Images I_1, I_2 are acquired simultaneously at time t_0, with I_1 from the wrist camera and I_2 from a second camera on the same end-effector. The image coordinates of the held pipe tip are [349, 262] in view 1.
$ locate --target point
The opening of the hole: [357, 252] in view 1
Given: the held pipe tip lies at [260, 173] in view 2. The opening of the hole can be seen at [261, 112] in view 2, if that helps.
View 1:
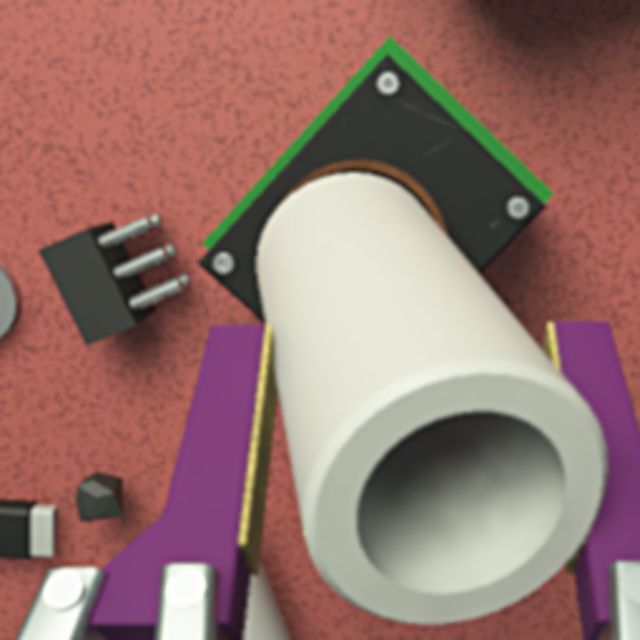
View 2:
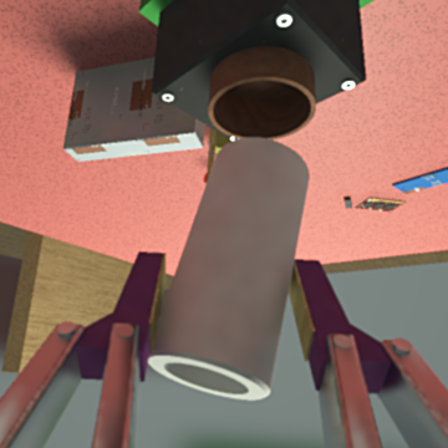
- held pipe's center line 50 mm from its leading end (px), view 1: [402, 375]
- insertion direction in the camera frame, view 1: [0.01, -0.15, 0.99]
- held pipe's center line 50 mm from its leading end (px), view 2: [231, 282]
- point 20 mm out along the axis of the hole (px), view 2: [261, 155]
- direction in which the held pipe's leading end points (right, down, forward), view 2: [0.27, -0.82, 0.51]
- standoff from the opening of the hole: 2.7 cm
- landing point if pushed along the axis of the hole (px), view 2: [260, 115]
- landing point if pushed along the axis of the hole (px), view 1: [357, 246]
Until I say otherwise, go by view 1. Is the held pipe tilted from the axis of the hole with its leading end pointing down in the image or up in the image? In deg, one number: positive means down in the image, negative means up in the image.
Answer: -13
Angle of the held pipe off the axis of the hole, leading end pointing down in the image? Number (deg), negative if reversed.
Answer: -13
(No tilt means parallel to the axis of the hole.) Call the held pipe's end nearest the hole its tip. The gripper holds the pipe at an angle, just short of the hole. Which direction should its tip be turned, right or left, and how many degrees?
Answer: Right, 13 degrees
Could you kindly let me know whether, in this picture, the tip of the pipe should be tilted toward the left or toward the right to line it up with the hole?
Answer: The tip should be tilted toward the right.
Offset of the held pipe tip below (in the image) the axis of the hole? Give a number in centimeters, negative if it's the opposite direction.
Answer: -0.2
